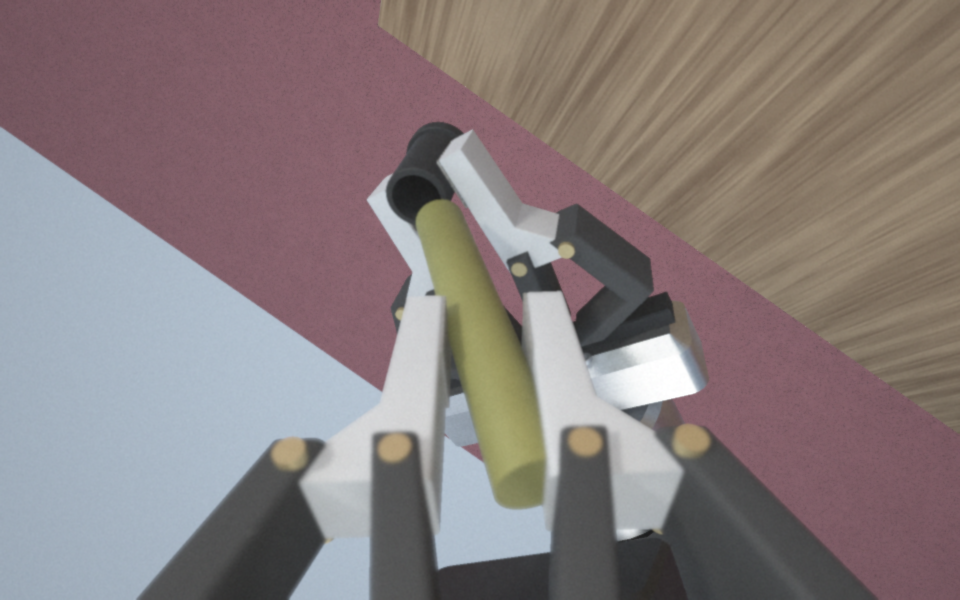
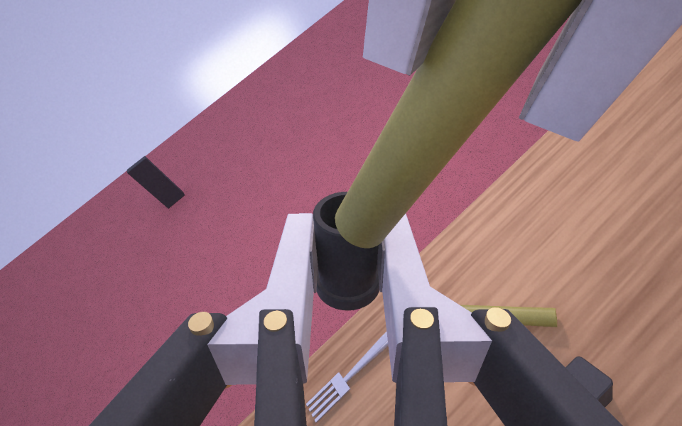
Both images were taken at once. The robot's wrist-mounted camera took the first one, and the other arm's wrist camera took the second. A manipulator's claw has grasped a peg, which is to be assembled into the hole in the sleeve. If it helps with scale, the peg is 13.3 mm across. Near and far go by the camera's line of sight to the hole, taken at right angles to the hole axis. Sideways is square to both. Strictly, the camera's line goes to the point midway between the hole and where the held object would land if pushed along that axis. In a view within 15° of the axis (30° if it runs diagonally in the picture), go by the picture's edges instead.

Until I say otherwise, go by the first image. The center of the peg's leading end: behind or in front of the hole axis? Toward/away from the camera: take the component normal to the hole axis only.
Behind
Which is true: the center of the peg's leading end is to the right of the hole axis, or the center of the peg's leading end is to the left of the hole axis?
Right
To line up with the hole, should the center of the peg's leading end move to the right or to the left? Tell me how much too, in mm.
8.5 mm left
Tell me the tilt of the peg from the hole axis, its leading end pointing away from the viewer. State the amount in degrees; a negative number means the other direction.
11.2
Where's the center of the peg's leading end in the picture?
(439, 221)
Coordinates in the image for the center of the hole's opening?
(416, 198)
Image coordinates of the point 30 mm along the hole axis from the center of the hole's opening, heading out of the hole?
(382, 259)
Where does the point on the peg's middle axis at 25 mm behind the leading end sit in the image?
(458, 273)
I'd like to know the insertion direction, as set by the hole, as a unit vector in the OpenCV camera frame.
[0.17, -0.62, 0.77]
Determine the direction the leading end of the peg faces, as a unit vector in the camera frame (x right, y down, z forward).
[-0.24, -0.61, 0.76]
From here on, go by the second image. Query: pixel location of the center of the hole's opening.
(346, 211)
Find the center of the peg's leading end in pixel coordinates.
(361, 223)
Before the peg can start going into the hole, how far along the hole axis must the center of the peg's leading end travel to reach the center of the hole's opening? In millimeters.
2.9 mm
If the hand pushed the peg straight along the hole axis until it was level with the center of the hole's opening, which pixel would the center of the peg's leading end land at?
(360, 232)
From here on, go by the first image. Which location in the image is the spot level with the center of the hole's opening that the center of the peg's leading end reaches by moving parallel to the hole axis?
(442, 216)
